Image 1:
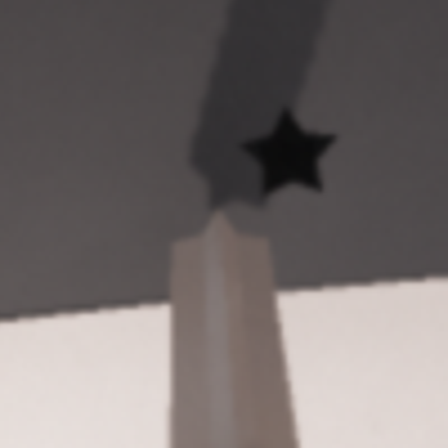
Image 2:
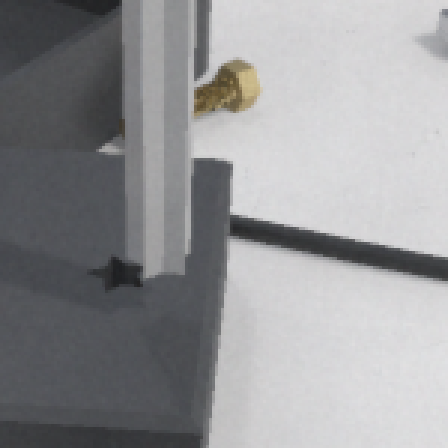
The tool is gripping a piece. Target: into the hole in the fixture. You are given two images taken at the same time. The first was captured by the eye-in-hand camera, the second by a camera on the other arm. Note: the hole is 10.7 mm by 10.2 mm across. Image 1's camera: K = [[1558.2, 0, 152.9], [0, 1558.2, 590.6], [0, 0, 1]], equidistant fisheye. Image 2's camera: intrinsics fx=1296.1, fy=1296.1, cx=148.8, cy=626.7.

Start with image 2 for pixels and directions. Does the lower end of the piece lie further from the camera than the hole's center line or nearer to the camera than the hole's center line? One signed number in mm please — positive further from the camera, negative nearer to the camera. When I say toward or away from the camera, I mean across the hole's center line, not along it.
-9.2
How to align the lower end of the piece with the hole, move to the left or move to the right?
Left
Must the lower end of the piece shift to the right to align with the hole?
No
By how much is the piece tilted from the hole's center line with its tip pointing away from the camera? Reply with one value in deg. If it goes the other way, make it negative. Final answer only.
1
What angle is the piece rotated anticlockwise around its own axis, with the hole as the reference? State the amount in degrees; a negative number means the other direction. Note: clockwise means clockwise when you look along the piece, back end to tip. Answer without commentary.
-3
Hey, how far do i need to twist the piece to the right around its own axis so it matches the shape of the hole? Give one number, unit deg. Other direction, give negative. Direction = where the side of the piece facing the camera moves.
3
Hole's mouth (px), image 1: (289, 155)
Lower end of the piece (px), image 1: (220, 254)
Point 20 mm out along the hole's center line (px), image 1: (305, 211)
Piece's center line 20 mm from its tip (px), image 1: (225, 325)
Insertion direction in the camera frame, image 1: [0.01, -0.52, 0.85]
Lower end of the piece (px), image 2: (160, 262)
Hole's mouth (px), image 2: (119, 273)
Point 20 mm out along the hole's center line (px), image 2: (116, 161)
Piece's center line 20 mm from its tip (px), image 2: (160, 142)
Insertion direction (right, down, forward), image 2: [0.00, 0.65, 0.76]
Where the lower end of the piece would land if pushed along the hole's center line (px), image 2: (160, 307)
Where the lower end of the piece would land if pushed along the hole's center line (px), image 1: (217, 229)
